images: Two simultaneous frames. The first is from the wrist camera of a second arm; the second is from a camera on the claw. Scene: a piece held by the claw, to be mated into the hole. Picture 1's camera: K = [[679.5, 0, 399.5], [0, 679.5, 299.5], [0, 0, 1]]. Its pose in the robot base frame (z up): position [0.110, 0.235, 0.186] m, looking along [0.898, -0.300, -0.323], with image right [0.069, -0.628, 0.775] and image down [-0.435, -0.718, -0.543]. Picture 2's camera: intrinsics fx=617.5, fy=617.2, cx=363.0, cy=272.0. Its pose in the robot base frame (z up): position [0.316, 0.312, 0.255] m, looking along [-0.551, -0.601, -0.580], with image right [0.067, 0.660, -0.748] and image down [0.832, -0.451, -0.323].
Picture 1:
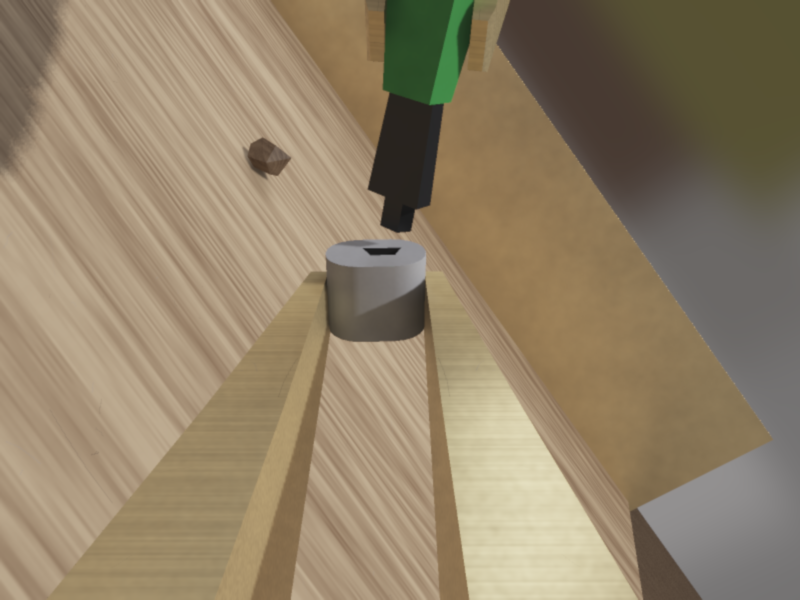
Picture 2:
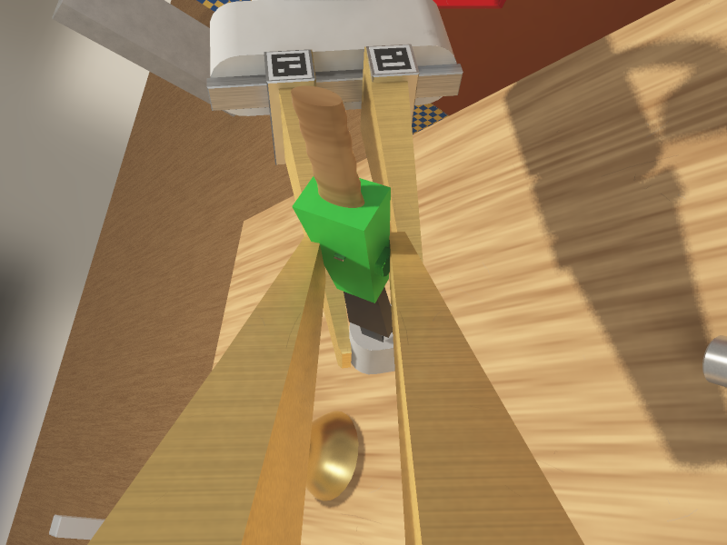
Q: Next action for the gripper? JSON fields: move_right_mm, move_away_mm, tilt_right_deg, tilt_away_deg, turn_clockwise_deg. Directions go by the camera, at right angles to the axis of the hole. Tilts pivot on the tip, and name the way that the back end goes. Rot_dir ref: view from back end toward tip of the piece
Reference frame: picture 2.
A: {"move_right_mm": 1.1, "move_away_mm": 3.9, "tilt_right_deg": 10, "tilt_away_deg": 1, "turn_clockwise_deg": -38}
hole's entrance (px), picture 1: (382, 251)
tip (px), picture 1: (393, 227)
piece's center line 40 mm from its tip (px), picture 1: (432, 12)
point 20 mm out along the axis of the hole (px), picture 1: (381, 149)
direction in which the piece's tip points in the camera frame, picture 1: [-0.17, 0.88, 0.45]
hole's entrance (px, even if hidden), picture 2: (379, 328)
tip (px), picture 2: (375, 333)
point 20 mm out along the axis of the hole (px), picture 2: (384, 290)
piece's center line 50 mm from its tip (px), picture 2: (347, 221)
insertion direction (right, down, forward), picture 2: [-0.04, 0.55, 0.83]
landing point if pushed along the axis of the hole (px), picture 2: (374, 339)
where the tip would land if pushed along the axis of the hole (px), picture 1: (393, 244)
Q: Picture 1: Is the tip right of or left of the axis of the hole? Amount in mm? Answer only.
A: right, 2 mm
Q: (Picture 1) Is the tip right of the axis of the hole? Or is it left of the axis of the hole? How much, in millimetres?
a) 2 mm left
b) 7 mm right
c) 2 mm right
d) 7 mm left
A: c
